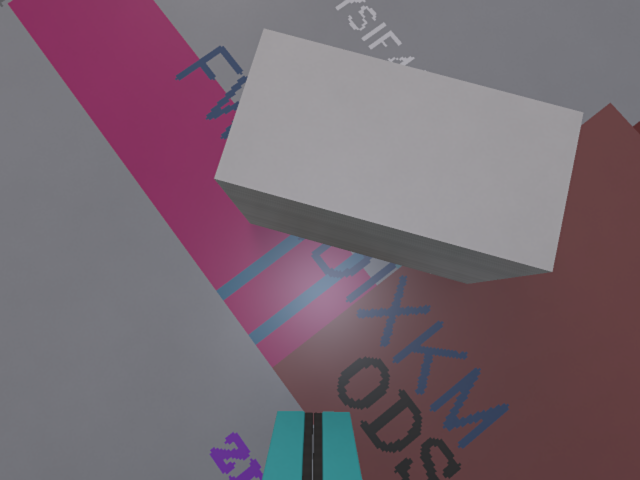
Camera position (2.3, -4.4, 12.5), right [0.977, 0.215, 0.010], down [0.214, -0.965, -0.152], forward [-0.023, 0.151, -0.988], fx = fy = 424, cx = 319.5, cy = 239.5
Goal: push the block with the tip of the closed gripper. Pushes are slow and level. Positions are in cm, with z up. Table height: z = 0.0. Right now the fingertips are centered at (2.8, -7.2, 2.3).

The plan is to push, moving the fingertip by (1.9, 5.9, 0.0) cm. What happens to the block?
It slides, and turns counterclockwise by about 30° (seen from above).

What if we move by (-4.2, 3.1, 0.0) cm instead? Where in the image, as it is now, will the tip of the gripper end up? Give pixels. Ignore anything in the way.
(174, 259)

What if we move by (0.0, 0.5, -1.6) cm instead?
(317, 395)

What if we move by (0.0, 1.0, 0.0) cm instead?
(322, 388)

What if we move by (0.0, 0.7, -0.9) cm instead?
(319, 392)

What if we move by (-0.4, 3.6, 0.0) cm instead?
(330, 275)
